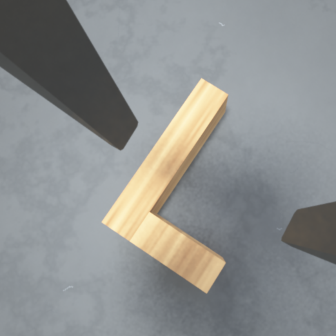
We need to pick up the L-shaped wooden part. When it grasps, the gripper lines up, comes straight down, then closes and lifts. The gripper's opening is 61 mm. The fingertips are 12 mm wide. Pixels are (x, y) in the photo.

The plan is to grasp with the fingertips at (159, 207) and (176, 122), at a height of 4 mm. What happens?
A finger hits the L-shaped wooden part on the way in.
